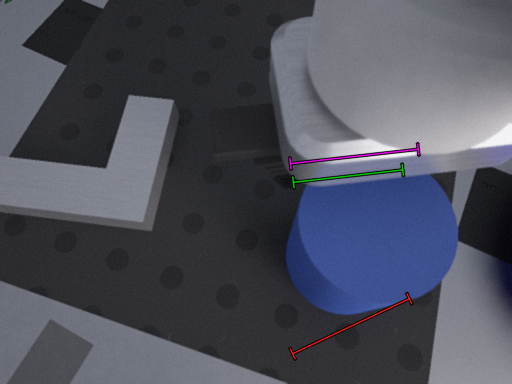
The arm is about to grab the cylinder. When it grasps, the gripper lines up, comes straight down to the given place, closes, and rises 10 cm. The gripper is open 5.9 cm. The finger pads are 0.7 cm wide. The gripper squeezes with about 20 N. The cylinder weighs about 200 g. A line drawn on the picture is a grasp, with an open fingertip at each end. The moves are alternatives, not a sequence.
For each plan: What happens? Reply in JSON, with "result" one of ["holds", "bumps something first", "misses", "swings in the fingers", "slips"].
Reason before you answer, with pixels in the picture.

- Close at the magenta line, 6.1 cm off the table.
Open fingertips: (290, 163) and (418, 149)
Way in: clear.
The fingers overlap it by 0.8 cm from their tips.
They meet a corner or a slope.
That's too steep for friction to hold.
Answer: {"result": "slips"}

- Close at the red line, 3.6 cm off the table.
Open fingertips: (292, 353) and (409, 298)
Way in: a finger hits the cylinder at (439, 281).
Answer: {"result": "bumps something first"}
